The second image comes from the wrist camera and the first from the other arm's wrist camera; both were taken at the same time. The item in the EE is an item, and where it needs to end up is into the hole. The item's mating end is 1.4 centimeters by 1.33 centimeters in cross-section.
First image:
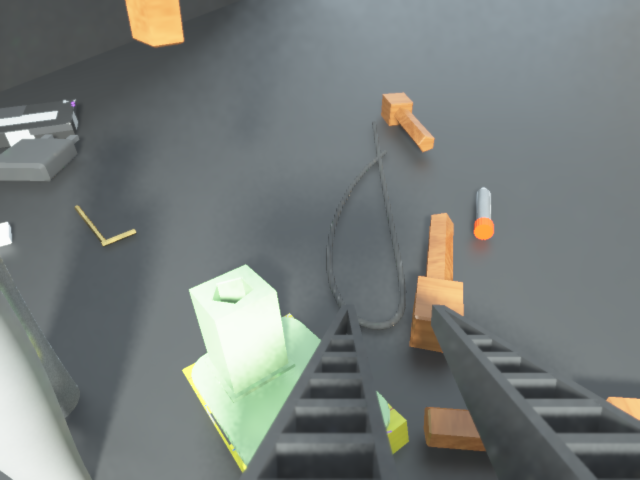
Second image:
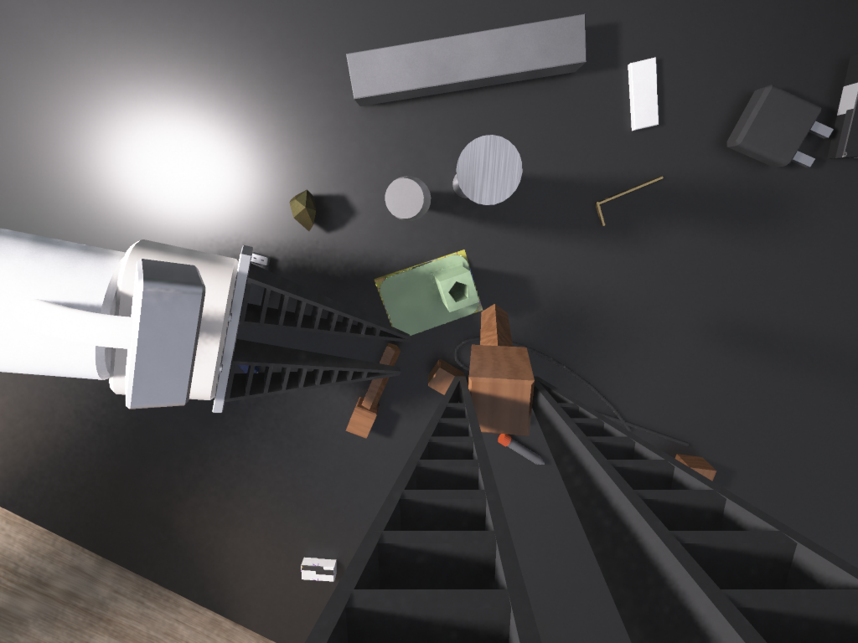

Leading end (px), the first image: (161, 39)
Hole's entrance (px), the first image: (231, 290)
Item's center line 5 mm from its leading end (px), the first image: (158, 20)
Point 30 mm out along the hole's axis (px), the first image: (215, 221)
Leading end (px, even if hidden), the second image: (494, 316)
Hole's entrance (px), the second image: (459, 291)
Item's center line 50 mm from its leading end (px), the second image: (496, 354)
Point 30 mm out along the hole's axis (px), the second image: (467, 299)
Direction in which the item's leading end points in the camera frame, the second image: [0.13, -0.33, 0.93]
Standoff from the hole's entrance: 89 mm
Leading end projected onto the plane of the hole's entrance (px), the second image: (463, 287)
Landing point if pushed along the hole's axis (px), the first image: (222, 288)
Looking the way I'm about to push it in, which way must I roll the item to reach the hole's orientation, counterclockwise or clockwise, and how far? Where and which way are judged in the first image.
Counterclockwise, 18°.
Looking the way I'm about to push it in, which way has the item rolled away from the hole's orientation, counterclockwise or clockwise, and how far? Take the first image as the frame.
Clockwise, 18°.
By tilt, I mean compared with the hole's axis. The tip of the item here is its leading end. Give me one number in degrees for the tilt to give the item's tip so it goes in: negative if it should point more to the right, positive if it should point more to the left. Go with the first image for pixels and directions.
-5°
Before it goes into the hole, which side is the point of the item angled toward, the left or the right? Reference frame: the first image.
It's angled toward the left.
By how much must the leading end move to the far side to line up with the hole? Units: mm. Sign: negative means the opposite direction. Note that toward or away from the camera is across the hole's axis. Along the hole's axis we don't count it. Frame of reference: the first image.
-3
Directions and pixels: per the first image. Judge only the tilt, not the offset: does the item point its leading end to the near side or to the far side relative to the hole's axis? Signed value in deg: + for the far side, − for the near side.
14
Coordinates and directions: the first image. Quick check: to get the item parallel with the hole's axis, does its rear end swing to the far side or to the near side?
Far side
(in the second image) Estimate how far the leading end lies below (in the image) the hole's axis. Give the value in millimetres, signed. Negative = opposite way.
-3
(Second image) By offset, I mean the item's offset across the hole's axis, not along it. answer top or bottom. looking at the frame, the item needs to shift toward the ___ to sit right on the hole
bottom
